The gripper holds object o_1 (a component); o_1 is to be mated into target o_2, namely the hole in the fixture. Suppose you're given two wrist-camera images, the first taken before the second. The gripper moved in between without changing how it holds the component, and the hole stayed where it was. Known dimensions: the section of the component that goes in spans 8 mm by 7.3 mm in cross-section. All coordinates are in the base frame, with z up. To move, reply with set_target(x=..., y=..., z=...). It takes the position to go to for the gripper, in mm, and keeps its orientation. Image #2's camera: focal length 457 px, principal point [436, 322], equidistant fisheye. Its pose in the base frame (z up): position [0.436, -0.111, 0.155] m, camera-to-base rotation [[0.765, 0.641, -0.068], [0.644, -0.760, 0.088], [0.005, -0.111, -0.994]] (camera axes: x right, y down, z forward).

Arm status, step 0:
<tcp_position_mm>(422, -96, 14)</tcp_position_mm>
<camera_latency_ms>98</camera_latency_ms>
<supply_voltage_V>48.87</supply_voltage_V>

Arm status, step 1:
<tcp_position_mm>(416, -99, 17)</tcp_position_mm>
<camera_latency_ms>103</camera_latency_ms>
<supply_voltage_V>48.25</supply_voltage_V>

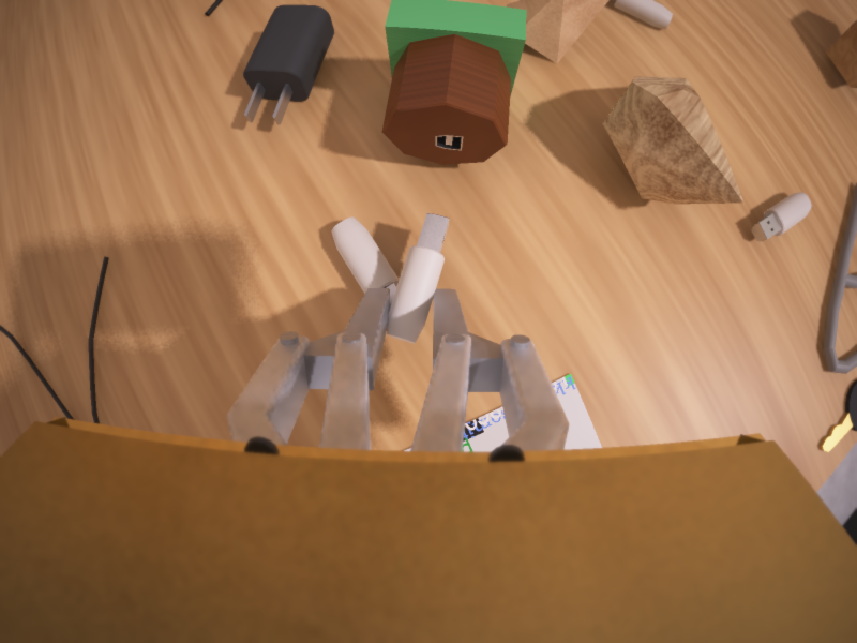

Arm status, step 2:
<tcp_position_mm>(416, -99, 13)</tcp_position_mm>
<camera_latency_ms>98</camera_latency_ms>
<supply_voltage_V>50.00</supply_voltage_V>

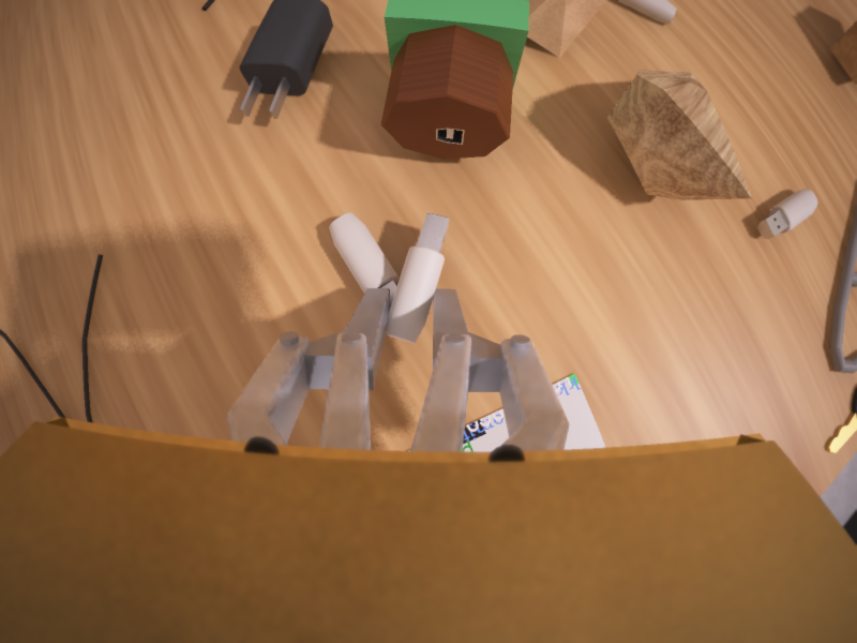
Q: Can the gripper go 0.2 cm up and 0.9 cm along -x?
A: set_target(x=407, y=-99, z=15)

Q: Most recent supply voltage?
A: 50.00 V
